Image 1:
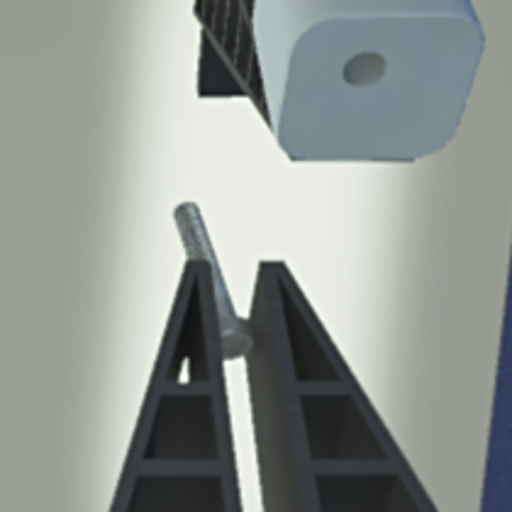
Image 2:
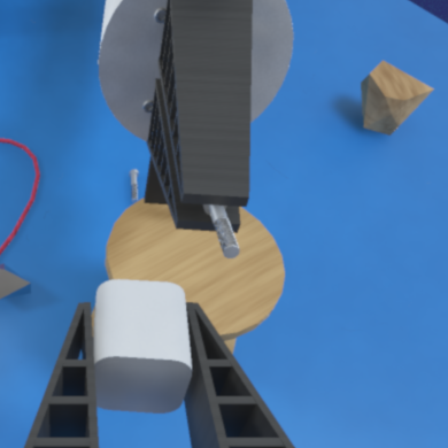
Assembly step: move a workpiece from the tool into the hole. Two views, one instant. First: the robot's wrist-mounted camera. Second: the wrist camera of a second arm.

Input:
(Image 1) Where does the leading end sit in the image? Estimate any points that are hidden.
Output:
(185, 210)
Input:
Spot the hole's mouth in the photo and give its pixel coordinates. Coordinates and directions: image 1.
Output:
(364, 69)
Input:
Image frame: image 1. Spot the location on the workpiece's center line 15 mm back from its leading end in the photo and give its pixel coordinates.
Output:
(211, 286)
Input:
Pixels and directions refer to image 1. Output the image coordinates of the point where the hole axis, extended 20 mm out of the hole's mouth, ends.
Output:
(396, 177)
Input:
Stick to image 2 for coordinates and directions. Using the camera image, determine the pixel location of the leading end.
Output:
(231, 252)
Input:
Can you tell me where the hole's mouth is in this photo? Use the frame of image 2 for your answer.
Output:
(124, 304)
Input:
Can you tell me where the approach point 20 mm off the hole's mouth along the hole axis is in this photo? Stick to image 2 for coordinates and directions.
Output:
(125, 254)
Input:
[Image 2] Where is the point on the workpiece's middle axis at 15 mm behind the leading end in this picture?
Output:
(220, 220)
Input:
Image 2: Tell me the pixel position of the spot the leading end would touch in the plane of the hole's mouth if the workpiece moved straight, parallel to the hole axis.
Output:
(231, 253)
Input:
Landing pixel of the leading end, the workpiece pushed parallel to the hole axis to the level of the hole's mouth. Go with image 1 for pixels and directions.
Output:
(185, 208)
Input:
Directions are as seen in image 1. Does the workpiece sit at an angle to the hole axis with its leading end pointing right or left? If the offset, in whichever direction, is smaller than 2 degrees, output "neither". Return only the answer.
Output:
Left
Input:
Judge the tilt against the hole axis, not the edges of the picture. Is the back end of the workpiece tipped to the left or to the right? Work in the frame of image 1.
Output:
right
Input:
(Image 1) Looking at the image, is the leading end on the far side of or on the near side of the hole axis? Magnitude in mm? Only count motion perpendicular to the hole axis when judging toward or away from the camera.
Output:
18 mm to the far side
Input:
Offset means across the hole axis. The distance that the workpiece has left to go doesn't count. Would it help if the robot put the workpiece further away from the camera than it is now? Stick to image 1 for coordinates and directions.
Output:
No
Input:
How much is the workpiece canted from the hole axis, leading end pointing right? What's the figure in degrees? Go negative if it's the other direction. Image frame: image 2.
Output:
+4
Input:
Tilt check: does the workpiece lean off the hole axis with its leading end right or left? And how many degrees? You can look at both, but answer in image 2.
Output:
4 degrees right
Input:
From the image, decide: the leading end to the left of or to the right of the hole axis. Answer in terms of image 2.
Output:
Right
